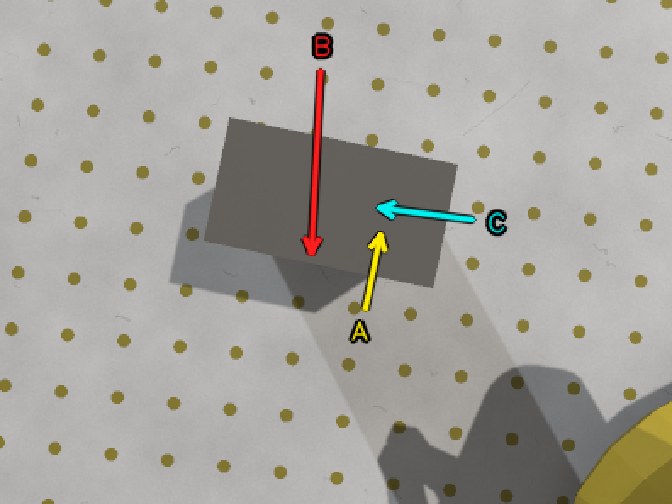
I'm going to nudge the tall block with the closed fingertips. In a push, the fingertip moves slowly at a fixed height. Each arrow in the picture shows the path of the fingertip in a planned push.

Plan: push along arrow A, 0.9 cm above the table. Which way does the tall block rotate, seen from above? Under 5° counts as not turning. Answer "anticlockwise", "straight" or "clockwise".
anticlockwise

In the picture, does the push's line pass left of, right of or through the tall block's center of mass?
Right of it

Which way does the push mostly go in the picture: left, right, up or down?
up

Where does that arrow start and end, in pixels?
From (365, 308) to (380, 235)
